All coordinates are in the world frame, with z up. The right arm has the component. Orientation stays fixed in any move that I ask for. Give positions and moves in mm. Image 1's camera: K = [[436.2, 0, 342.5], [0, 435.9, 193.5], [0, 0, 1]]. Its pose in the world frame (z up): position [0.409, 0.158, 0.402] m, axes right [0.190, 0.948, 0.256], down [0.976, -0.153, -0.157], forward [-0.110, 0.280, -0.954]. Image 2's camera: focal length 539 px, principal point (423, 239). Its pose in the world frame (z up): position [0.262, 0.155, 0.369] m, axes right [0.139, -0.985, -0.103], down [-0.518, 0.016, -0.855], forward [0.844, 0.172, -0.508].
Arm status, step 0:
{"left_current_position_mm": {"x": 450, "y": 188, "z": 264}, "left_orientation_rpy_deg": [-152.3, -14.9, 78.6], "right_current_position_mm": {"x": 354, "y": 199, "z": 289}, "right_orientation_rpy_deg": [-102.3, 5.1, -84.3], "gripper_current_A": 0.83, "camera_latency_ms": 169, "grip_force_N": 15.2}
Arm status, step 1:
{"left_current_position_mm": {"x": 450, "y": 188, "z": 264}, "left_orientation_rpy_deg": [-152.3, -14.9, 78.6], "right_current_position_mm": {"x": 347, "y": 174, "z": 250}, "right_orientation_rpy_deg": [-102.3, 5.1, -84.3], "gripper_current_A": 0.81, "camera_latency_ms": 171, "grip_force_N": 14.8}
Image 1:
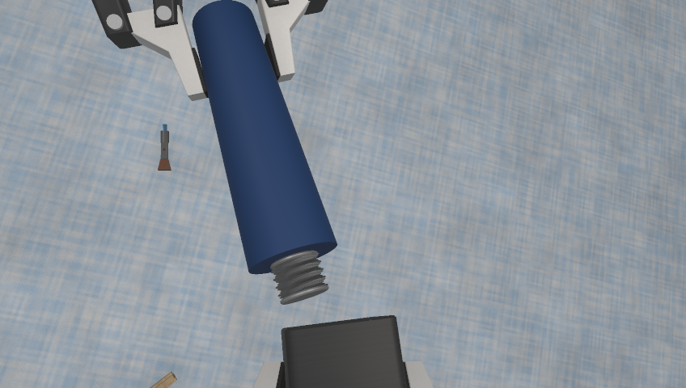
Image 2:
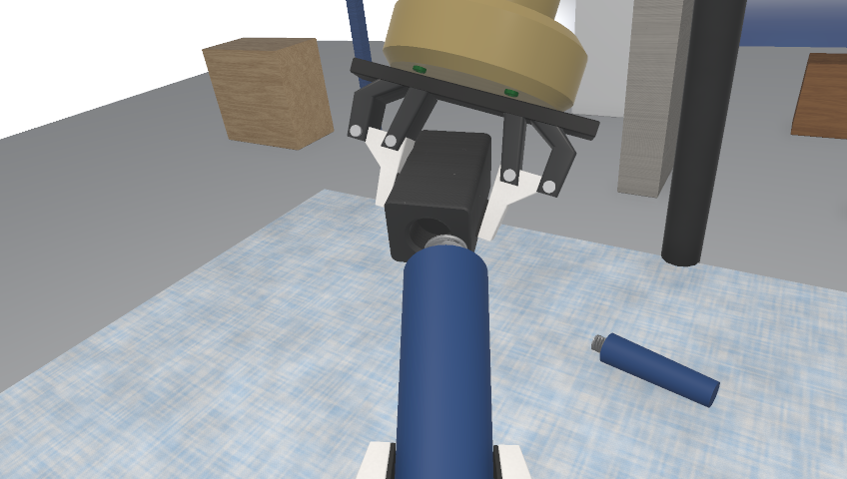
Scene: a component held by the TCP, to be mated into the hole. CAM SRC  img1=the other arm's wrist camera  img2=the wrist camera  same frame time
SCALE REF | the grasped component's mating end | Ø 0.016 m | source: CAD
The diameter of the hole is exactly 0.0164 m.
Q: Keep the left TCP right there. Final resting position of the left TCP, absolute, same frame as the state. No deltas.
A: {"x": 450, "y": 188, "z": 264}

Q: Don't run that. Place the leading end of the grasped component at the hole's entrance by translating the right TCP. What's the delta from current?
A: {"x": 9, "y": 7, "z": -1}
